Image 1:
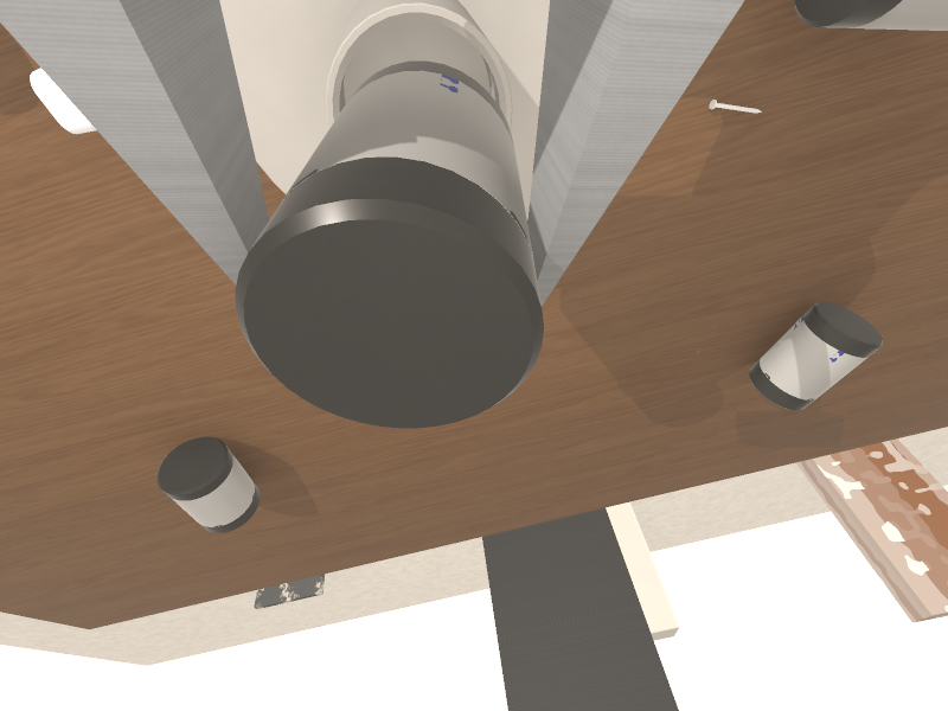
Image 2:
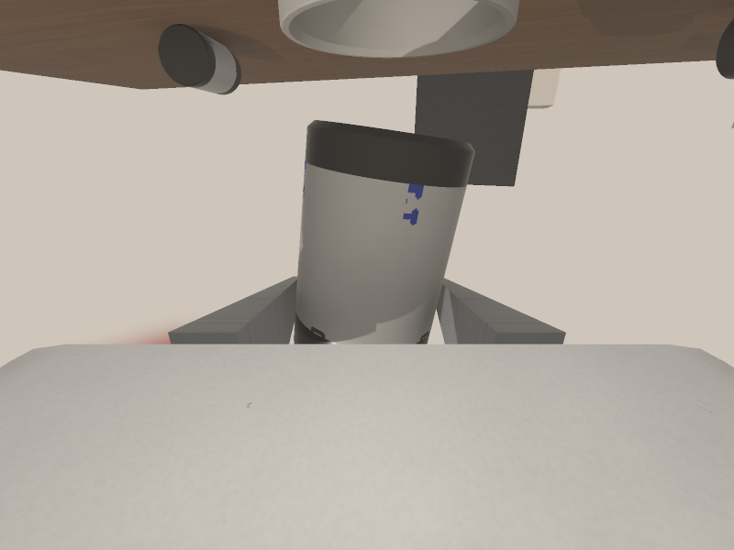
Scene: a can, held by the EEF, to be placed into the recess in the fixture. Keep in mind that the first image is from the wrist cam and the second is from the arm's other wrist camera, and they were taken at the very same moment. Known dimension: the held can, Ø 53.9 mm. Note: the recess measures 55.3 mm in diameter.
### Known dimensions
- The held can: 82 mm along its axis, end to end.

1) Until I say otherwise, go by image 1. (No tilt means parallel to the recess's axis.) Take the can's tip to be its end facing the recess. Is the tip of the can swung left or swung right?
It's swung right.
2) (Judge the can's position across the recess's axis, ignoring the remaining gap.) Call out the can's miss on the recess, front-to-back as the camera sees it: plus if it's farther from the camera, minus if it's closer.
+3.5 mm
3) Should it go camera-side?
Yes.
